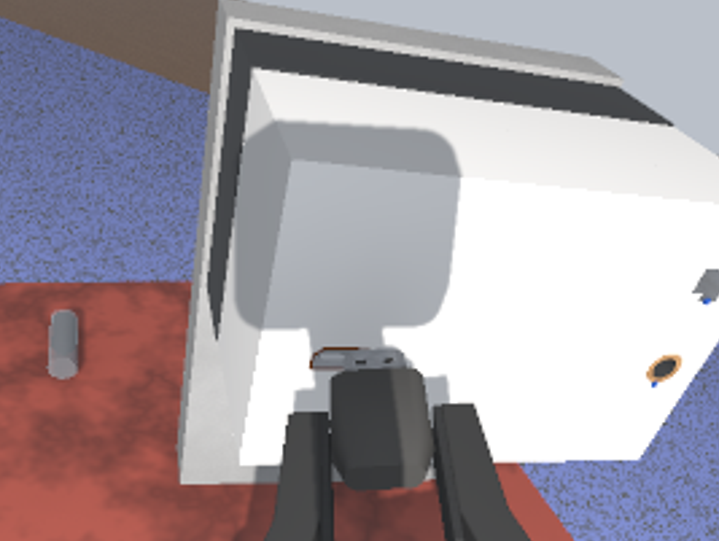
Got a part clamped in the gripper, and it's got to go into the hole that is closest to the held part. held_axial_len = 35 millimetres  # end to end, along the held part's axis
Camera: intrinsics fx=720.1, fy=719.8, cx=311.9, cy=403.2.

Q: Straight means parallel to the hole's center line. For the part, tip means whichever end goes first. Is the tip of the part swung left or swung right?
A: It's swung right.
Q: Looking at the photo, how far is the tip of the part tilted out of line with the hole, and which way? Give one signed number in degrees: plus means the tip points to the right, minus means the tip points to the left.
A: 12°
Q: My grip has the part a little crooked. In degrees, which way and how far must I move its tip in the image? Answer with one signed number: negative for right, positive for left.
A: 12°
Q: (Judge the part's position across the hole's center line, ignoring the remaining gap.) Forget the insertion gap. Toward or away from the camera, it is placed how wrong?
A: Too much toward the camera
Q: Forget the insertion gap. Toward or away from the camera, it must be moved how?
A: Away from the camera
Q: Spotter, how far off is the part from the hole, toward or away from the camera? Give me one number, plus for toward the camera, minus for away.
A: +2 mm
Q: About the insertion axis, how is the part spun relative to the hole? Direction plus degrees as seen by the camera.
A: CCW 16°
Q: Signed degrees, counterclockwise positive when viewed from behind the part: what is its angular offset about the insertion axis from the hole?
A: +16
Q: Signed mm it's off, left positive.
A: -7 mm
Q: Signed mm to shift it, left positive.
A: 7 mm
